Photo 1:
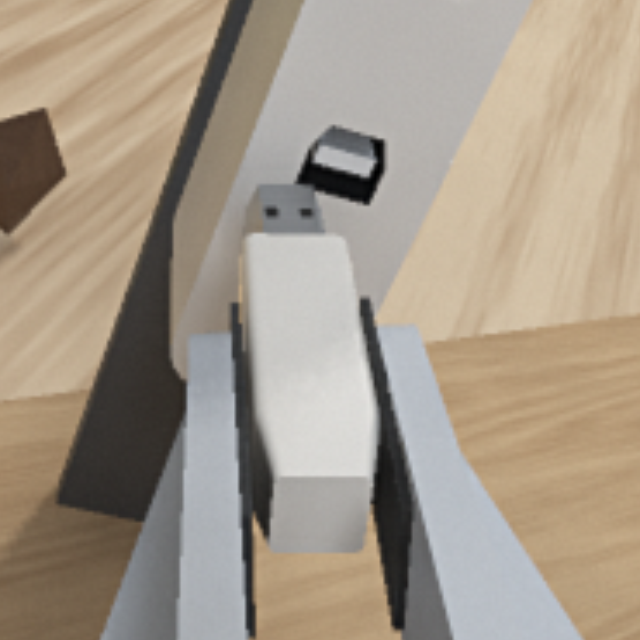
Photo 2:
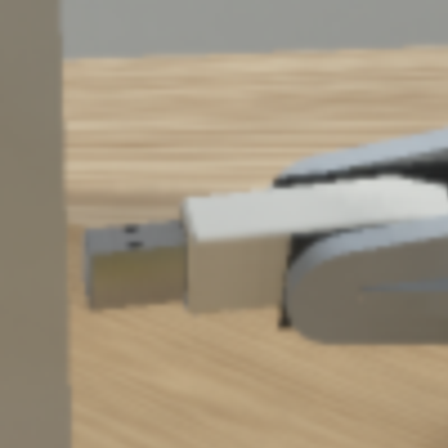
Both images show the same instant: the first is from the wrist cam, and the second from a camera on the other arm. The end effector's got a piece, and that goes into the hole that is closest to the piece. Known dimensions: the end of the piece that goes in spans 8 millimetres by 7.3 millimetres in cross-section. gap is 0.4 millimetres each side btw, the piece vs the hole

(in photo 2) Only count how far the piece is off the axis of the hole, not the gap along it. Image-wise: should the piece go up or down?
Up
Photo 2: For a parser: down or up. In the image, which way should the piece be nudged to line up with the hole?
up
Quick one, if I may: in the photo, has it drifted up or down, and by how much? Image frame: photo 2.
Down, 7.3 mm
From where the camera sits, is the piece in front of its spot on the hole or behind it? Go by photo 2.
in front
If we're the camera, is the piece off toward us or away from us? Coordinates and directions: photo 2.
toward us
